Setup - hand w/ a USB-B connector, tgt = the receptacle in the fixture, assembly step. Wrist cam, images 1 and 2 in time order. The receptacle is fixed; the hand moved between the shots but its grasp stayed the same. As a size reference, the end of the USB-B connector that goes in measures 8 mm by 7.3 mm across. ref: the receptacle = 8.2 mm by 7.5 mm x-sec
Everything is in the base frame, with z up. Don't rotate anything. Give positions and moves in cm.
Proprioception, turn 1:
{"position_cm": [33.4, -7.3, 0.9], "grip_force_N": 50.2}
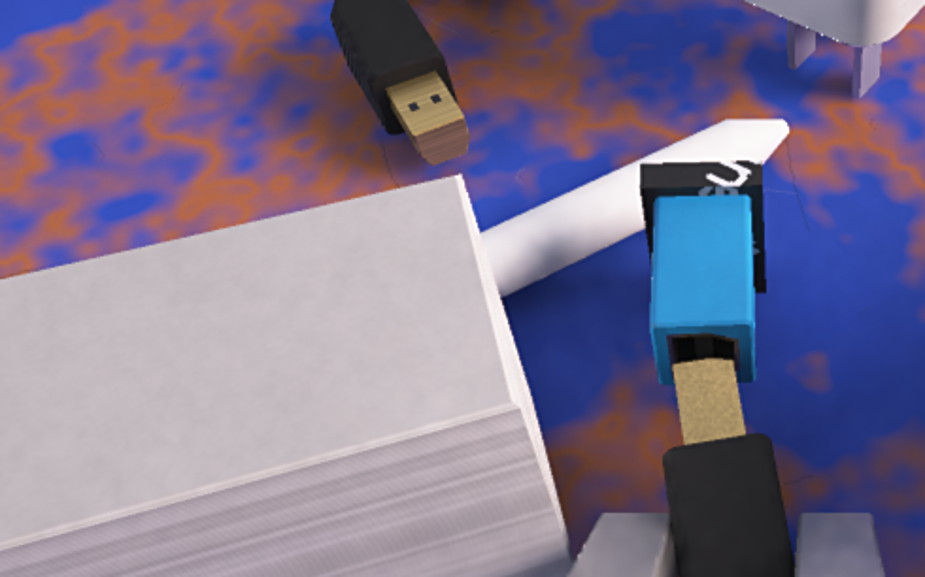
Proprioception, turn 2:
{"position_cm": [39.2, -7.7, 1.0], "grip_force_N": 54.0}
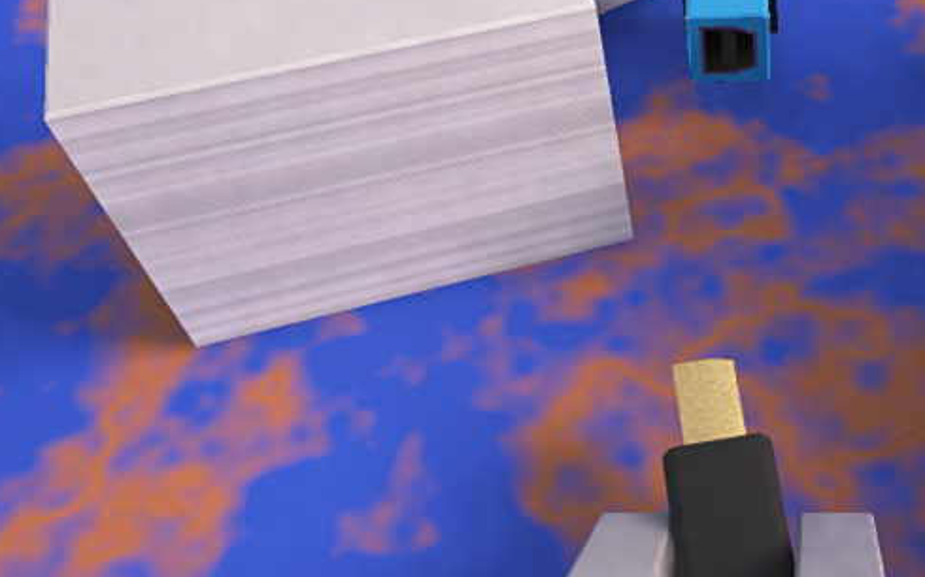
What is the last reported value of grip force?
54.0 N

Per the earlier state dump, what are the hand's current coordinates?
[39.2, -7.7, 1.0]
